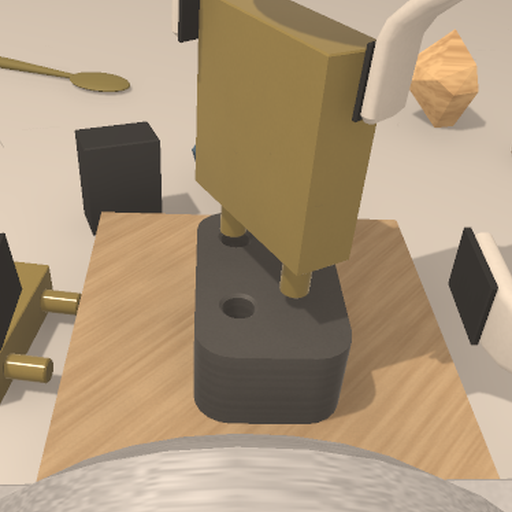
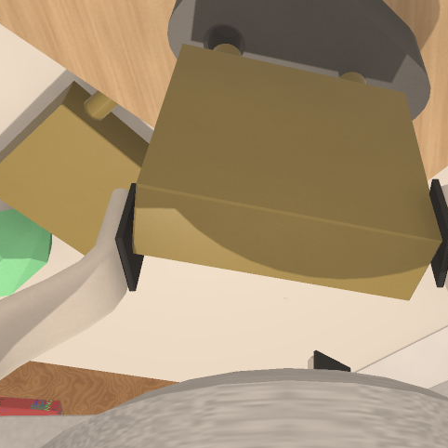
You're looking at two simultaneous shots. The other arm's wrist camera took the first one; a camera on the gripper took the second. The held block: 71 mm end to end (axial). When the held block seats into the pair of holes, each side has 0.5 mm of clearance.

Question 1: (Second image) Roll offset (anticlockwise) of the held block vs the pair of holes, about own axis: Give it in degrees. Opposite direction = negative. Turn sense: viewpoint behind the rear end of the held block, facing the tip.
28.8
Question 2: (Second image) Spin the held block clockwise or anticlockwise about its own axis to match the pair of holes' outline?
Clockwise
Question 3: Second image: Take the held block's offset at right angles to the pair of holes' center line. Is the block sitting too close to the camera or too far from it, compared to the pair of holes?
Too close
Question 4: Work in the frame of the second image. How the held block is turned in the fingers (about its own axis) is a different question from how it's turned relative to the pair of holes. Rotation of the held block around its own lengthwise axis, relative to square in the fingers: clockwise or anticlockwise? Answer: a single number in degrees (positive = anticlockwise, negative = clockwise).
-13.4
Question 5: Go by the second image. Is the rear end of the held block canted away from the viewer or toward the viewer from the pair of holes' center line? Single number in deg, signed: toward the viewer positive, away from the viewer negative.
1.1
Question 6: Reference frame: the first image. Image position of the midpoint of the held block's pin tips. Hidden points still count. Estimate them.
x=261, y=259
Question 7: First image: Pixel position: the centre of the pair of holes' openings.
x=236, y=269
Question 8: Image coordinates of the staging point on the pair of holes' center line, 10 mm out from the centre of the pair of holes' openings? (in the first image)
x=238, y=242
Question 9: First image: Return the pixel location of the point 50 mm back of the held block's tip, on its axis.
x=278, y=99
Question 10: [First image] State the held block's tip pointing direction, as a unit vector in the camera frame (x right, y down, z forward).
[-0.06, 0.78, 0.63]
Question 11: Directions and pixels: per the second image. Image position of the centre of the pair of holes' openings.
x=272, y=83
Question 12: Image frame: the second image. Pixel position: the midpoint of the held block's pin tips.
x=289, y=71
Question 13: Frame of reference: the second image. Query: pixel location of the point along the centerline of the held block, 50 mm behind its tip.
x=286, y=181
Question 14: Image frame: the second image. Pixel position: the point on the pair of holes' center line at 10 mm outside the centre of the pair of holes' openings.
x=271, y=101
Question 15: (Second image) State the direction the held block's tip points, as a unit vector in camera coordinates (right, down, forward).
[0.02, -0.69, 0.73]
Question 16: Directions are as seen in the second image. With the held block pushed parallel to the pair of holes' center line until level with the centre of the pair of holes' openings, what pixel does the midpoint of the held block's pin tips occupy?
x=289, y=64
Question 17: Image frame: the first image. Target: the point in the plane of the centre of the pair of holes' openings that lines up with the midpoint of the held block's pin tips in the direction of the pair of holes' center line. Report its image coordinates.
x=260, y=269
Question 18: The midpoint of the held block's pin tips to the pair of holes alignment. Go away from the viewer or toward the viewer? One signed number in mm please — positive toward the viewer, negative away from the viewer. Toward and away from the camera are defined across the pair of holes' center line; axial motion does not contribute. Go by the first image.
0.9
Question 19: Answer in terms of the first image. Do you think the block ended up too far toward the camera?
No
